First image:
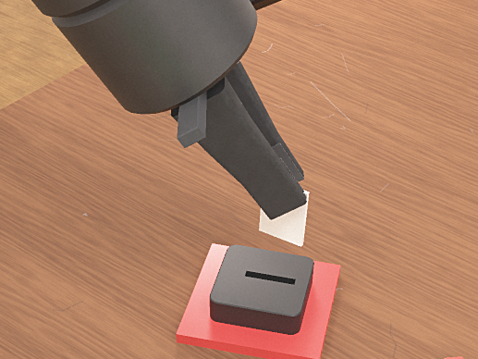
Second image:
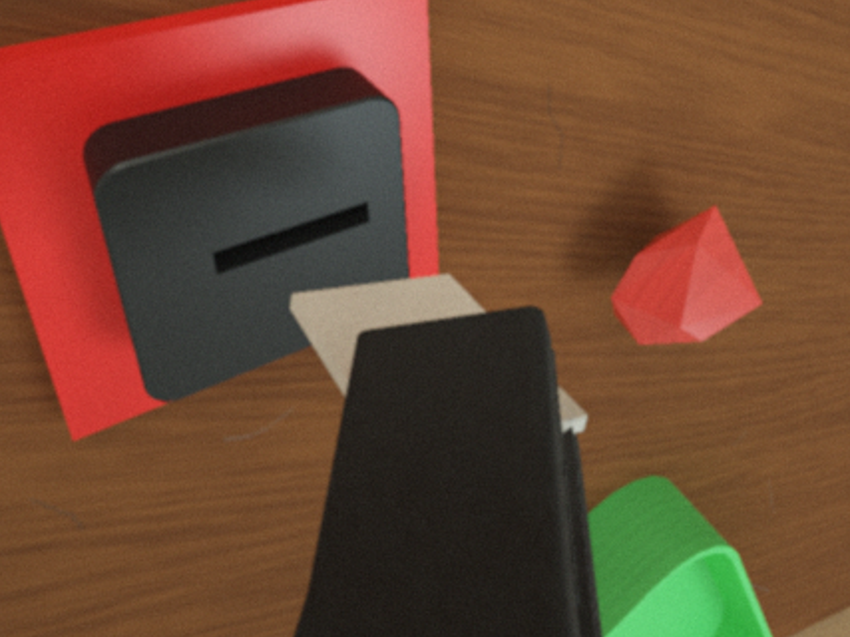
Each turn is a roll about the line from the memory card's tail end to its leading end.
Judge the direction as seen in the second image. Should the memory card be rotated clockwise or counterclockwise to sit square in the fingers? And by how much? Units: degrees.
31 degrees counterclockwise

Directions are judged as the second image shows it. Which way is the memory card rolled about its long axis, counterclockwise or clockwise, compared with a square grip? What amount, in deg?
31 degrees clockwise

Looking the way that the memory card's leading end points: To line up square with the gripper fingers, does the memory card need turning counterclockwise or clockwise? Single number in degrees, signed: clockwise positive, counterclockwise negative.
-31
